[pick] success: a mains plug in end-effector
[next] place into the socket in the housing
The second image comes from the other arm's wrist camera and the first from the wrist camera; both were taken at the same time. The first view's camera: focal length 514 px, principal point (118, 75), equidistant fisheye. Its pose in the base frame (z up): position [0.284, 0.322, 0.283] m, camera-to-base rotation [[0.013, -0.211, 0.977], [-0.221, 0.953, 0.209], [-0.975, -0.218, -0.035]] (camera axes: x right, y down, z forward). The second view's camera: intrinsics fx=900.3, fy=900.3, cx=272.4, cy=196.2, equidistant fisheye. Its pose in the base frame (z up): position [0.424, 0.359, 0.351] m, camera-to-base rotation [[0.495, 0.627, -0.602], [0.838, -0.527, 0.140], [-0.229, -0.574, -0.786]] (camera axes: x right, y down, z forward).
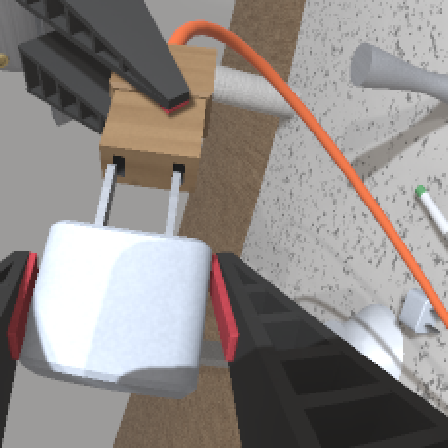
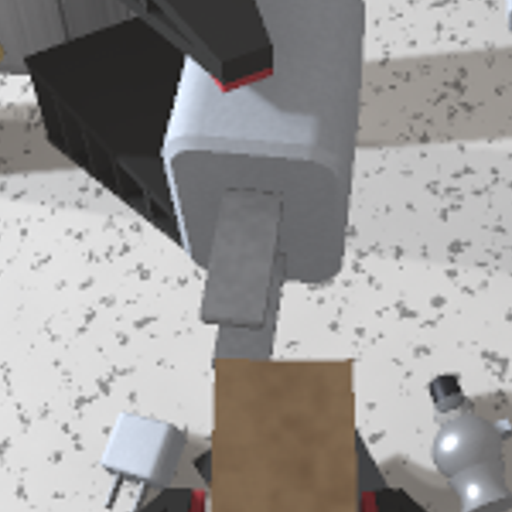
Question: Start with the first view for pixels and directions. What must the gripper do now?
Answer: Swing the mains plug's tail end 7° toward the camera, pivoting on its tip. Move the mains plug 0.6 mm right and 5.0 mm away from the camera. Then guide it straight in.
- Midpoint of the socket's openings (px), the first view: (148, 170)
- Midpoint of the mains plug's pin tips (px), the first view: (144, 174)
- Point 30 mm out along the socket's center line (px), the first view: (121, 301)
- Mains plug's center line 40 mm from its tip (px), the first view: (107, 378)
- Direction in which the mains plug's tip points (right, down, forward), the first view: [0.17, -0.76, 0.63]
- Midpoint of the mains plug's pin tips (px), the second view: (235, 350)
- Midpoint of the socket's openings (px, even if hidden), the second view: (283, 396)
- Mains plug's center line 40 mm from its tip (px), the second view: (286, 59)
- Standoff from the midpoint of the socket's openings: 5.0 mm
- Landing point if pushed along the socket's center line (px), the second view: (234, 395)
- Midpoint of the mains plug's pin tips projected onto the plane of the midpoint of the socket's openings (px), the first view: (148, 155)
